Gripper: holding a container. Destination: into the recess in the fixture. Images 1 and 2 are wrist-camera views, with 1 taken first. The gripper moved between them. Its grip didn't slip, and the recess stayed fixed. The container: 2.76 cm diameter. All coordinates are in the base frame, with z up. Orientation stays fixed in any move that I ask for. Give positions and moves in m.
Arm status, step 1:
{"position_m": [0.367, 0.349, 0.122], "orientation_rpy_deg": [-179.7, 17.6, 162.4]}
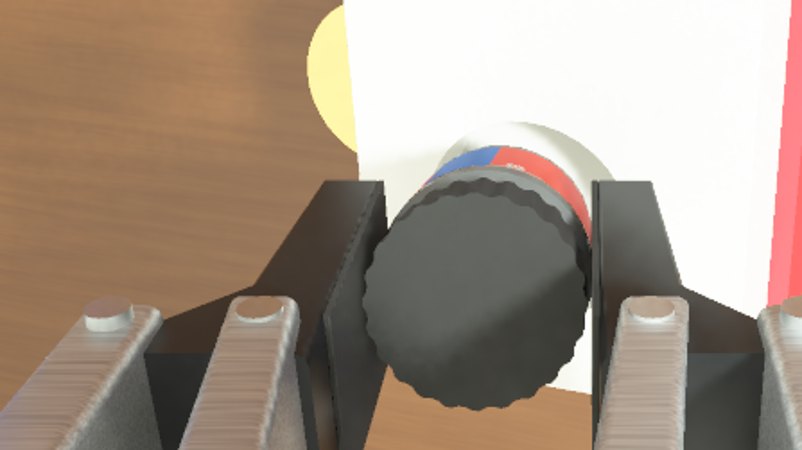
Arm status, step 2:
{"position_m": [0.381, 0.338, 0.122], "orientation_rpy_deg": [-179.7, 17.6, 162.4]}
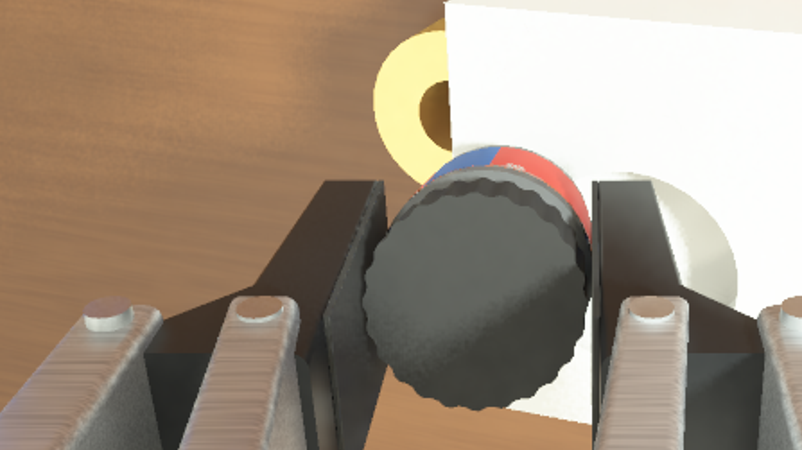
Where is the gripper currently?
[0.381, 0.338, 0.122]
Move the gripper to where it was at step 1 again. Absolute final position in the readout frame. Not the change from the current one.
[0.367, 0.349, 0.122]
